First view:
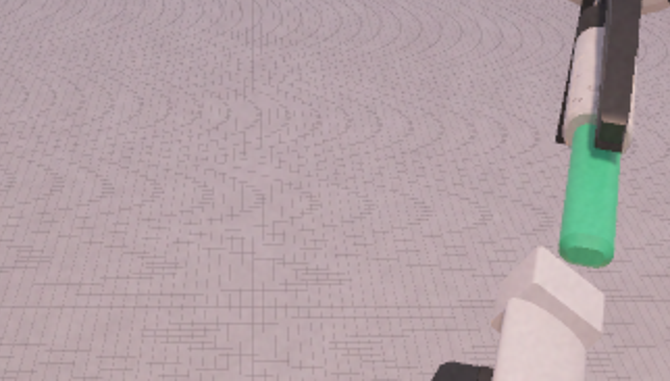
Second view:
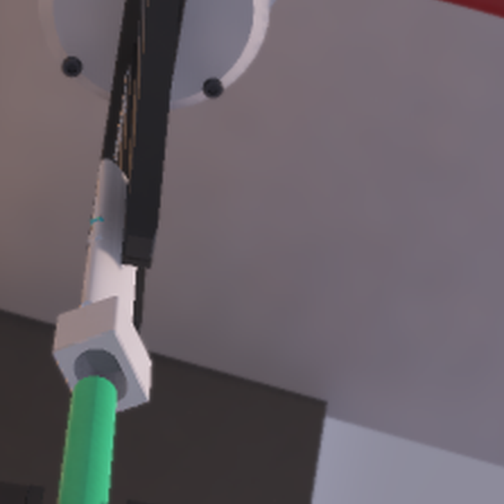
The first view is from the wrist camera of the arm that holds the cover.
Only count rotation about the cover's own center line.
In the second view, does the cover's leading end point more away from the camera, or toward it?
toward
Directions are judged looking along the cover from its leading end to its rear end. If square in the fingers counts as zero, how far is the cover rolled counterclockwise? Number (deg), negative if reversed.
31.1
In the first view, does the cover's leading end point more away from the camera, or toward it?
away
